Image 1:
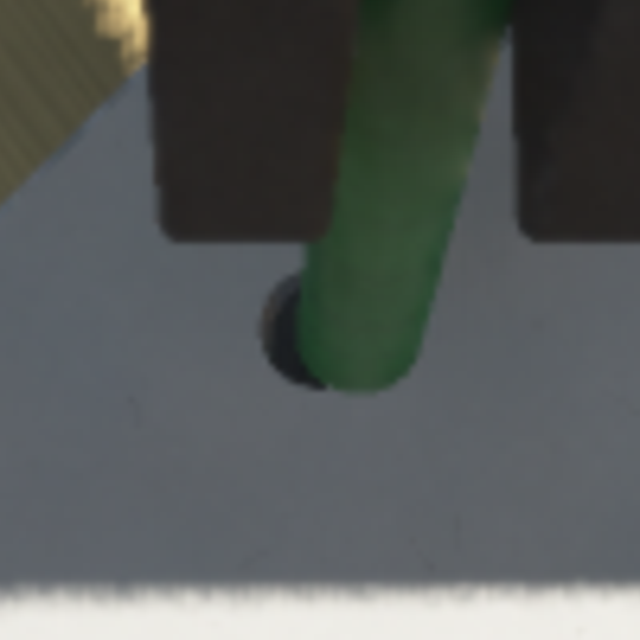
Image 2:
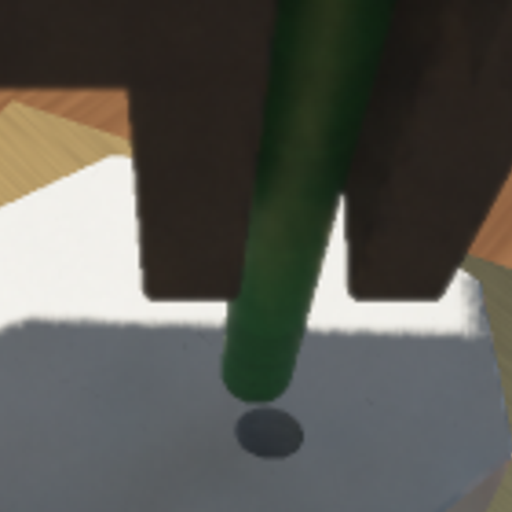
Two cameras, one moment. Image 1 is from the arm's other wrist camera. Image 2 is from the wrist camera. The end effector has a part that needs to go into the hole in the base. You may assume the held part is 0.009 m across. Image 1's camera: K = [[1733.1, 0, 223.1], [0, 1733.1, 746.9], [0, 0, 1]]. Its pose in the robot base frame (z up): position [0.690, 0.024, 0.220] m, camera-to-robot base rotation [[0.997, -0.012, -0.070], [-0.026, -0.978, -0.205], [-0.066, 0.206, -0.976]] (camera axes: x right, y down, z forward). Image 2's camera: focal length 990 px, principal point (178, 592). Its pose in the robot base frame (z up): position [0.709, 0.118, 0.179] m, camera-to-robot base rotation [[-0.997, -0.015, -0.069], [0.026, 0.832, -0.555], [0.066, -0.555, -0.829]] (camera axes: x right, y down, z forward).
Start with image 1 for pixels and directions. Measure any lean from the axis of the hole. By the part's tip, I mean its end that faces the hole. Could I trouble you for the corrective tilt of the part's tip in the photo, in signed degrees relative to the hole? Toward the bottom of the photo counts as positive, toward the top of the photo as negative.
-23°
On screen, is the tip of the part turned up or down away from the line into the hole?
down
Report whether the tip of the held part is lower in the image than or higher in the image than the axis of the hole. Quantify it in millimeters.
lower, 0.7 mm
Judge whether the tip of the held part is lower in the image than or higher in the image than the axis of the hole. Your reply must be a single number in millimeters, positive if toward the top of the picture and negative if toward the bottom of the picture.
-0.7
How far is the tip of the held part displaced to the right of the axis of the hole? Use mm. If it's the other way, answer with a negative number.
3.0
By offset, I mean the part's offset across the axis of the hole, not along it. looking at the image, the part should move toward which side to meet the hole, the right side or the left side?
the left side
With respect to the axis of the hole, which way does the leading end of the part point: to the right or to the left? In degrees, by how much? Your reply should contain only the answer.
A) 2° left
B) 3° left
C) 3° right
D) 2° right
B
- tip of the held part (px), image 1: (359, 334)
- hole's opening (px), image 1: (319, 328)
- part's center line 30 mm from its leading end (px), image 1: (401, 102)
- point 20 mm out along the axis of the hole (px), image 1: (315, 319)
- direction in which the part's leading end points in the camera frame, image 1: [0.00, 0.19, 0.98]
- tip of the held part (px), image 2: (256, 369)
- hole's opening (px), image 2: (269, 432)
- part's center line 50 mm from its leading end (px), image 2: (307, 97)
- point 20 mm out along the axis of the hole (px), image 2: (293, 314)
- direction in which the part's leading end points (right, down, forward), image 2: [0.00, 0.19, 0.98]
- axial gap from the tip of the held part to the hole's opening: 10.3 mm
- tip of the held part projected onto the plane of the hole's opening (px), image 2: (246, 427)
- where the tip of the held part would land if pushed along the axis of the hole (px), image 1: (357, 338)
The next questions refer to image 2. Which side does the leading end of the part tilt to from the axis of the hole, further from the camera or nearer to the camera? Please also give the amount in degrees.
further, 23°
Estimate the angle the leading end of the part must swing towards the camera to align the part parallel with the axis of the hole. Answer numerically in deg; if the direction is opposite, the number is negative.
23
